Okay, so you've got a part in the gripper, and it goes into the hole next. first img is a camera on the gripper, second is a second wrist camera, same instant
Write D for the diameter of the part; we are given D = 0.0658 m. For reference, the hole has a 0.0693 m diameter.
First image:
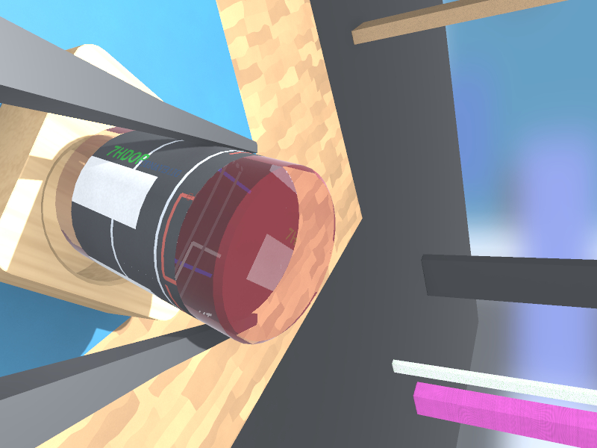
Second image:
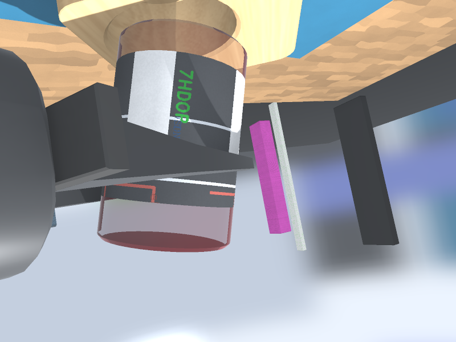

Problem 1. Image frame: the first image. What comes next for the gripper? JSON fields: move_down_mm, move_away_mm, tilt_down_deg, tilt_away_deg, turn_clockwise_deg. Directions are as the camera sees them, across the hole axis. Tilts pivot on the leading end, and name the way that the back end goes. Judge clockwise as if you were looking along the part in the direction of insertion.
{"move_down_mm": 7.2, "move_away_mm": 1.8, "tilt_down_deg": -14, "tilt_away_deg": 7, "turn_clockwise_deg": 0}
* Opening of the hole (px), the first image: [114, 210]
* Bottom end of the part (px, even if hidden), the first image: [123, 195]
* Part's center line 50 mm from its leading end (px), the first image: [193, 222]
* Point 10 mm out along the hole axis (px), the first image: [128, 210]
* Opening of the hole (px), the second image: [174, 37]
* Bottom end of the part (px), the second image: [185, 48]
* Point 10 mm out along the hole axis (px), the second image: [177, 55]
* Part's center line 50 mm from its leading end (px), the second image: [175, 142]
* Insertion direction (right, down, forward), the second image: [-0.18, -0.98, 0.10]
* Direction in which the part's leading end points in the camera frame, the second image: [0.09, -0.99, 0.06]
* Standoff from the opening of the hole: 9.5 mm
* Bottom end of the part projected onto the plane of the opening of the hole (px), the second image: [182, 31]
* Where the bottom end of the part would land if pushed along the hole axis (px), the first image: [110, 196]

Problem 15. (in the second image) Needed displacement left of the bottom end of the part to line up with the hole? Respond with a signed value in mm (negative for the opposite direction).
4.6

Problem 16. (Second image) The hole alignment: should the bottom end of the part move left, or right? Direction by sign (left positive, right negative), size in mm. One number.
4.6
